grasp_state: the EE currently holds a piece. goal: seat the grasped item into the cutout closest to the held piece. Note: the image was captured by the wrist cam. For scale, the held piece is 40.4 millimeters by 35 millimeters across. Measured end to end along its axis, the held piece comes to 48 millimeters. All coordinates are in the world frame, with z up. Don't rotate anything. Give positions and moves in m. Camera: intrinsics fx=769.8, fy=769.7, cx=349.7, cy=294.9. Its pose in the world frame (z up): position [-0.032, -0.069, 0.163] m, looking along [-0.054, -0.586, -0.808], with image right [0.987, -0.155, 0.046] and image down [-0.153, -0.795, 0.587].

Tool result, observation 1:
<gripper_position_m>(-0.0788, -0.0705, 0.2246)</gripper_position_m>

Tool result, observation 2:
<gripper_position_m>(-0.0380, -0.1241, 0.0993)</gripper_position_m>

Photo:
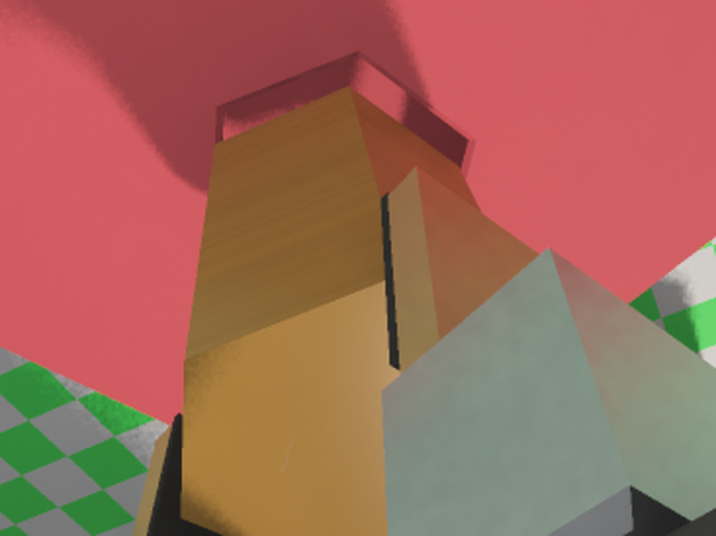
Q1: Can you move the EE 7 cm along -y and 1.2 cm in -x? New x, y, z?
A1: (-0.0500, -0.1941, 0.0993)

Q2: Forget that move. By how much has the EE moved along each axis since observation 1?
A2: (0.0408, -0.0536, -0.1253)

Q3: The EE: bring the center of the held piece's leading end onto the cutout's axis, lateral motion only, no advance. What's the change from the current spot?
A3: (0.0009, -0.0009, 0.0000)
